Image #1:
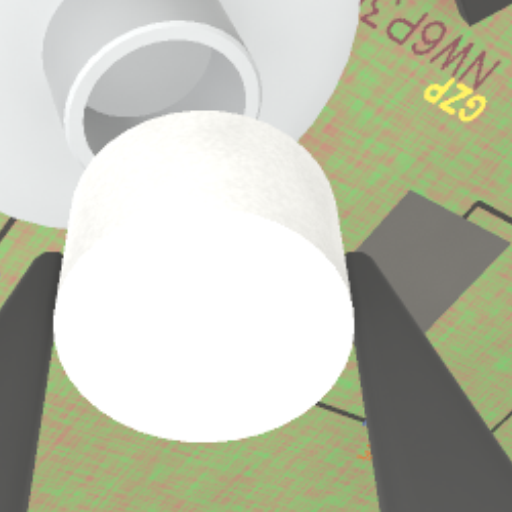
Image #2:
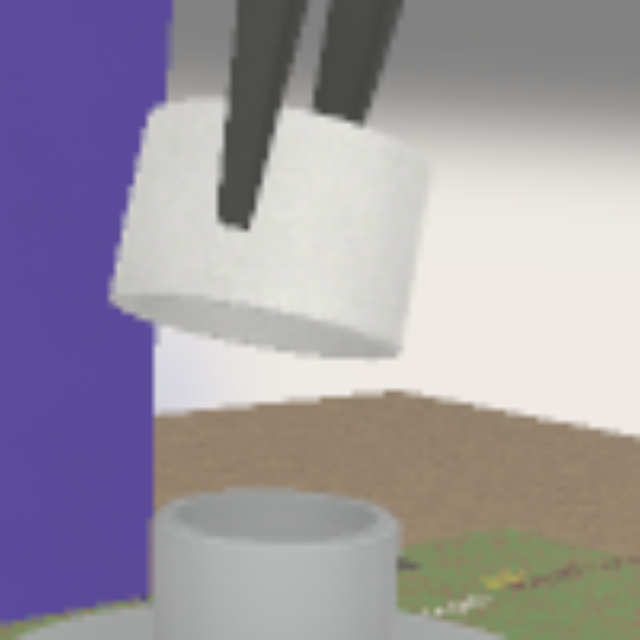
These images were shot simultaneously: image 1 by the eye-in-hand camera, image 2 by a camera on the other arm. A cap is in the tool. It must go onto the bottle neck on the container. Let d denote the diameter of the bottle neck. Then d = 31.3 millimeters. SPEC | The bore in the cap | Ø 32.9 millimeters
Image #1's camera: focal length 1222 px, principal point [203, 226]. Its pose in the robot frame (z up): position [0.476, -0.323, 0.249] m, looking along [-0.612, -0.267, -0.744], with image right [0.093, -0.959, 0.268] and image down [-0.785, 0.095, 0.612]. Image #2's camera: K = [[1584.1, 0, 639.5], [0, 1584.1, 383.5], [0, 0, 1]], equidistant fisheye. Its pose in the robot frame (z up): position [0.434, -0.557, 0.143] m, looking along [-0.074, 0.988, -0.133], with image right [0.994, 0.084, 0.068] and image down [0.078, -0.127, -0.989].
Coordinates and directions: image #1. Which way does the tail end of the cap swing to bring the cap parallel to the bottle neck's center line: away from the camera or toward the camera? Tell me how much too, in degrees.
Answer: away, 10°

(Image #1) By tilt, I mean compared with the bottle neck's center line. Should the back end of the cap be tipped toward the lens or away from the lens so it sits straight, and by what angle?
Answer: Away from the lens, 10°

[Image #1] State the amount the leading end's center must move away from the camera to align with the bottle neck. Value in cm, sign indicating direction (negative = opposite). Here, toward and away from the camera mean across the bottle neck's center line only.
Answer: -0.34
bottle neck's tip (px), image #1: [165, 113]
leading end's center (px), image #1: [203, 226]
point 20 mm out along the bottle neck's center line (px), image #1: [200, 190]
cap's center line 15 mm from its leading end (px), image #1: [203, 291]
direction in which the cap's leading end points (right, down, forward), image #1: [0.00, -0.57, 0.82]
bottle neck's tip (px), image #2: [276, 514]
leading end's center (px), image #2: [255, 328]
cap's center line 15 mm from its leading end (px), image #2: [277, 212]
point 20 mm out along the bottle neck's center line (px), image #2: [281, 357]
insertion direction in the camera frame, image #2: [-0.07, 0.99, 0.13]
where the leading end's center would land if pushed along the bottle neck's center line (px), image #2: [249, 511]
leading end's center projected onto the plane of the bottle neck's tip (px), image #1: [163, 133]

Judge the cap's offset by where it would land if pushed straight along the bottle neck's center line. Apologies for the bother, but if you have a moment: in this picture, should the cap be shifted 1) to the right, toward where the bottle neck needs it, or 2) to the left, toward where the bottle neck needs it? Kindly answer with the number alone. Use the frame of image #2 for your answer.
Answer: 1

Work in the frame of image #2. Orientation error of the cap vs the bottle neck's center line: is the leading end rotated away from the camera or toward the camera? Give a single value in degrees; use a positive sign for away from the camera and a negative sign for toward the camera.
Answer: -14

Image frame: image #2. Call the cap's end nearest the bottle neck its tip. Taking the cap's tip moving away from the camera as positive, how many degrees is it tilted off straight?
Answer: -14°
